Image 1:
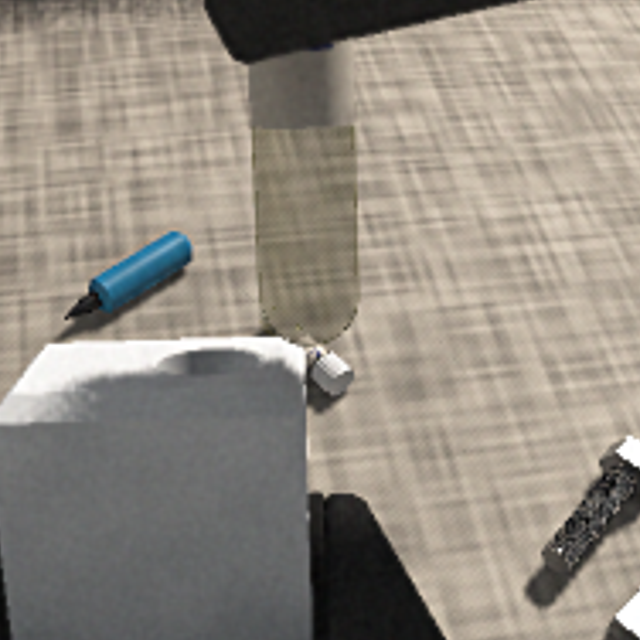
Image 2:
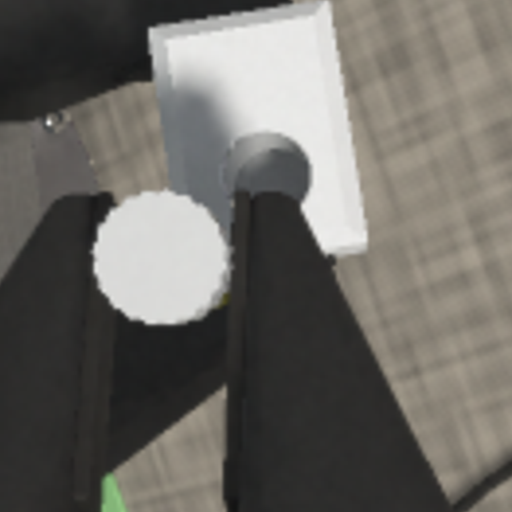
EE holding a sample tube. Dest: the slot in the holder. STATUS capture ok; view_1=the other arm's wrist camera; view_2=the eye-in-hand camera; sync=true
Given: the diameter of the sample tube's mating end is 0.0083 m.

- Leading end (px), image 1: (310, 344)
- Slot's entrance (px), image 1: (208, 359)
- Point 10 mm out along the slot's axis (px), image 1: (202, 249)
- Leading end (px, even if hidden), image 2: (206, 271)
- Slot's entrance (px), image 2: (266, 175)
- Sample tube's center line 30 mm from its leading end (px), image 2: (170, 260)
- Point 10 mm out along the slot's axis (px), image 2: (261, 165)
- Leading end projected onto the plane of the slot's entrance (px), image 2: (209, 272)
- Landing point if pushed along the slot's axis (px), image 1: (311, 380)
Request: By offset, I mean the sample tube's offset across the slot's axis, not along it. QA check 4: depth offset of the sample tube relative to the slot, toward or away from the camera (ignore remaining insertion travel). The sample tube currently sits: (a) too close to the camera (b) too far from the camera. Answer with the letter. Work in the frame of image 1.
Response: a
